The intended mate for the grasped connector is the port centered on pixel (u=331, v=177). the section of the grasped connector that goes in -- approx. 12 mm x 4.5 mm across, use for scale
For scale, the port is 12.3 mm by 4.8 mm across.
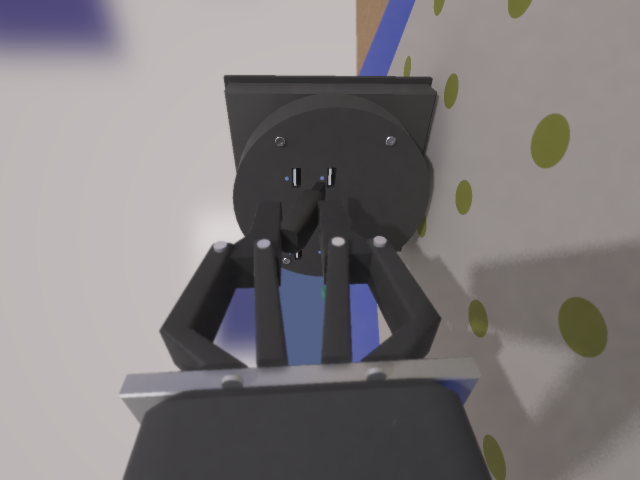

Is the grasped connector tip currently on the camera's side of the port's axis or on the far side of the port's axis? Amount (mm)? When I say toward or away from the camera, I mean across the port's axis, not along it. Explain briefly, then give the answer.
Tip at (321, 192), port at (331, 177)
Gap along the axis ≈ 20.3 mm
Pushed straight in, it lands at (318, 173)
Its miss has a component of 6.4 px towards the camera
Scale that way ≈ 1.64 px/mm
Offset = 6.4 / 1.64 = 3.9 mm
Answer: camera's side, 3.9 mm
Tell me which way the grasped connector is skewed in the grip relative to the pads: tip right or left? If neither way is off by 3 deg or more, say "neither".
right
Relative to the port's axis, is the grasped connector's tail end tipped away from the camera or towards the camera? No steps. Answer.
towards
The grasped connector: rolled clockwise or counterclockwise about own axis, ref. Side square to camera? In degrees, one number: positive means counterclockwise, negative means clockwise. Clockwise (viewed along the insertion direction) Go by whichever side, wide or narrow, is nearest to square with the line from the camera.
29
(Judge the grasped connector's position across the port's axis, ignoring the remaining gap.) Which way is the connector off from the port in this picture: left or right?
left
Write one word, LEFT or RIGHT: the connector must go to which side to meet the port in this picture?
RIGHT
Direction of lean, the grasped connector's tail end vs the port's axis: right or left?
left
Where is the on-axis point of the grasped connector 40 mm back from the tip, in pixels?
(291, 237)
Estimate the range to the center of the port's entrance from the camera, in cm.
18.8 cm
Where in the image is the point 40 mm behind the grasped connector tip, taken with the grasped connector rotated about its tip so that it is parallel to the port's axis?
(327, 243)
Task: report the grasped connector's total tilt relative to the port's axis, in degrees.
21 deg
